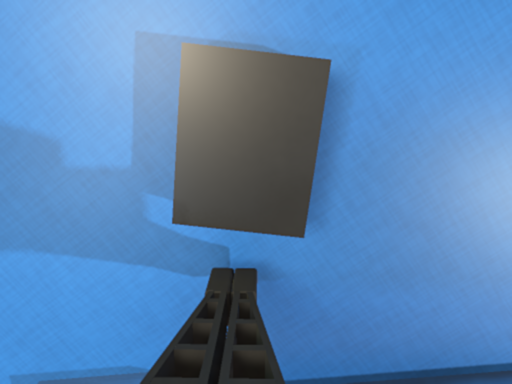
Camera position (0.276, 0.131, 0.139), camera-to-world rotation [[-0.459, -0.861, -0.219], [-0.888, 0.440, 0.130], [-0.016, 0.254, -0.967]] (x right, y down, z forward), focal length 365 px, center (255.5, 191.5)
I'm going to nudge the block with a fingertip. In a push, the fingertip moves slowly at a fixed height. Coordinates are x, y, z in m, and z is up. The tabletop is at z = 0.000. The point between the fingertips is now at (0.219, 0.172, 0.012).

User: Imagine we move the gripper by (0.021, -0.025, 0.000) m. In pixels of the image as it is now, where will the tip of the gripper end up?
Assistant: (268, 208)

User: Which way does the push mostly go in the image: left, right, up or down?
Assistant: up

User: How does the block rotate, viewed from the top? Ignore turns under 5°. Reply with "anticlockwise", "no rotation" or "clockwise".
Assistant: anticlockwise
